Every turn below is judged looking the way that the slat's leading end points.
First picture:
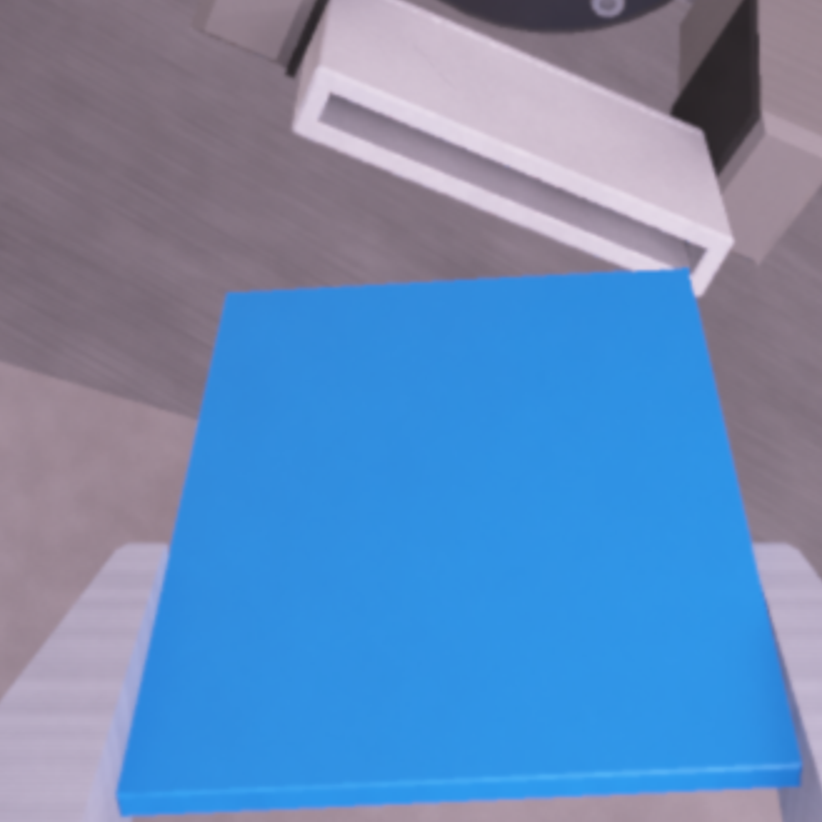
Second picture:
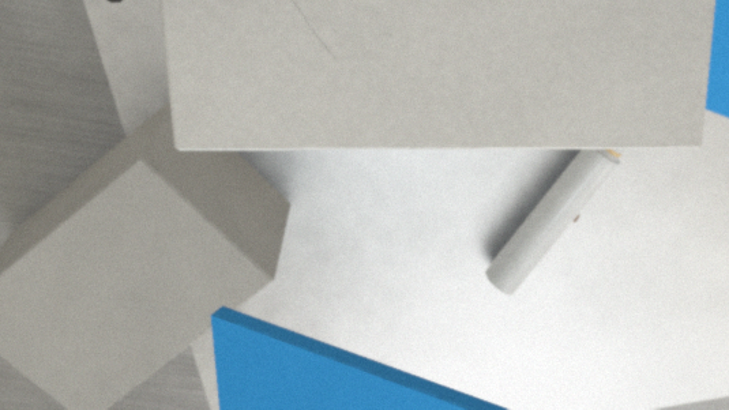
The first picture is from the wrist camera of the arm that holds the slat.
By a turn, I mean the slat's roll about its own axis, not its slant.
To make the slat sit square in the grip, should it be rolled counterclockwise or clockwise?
Clockwise
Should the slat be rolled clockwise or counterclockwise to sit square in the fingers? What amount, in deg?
Clockwise, 4°
